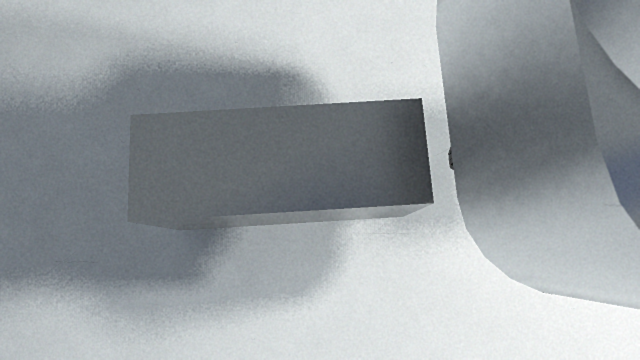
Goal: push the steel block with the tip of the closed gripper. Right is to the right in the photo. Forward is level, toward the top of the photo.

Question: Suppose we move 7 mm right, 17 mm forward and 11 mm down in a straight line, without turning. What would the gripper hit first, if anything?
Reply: Nothing
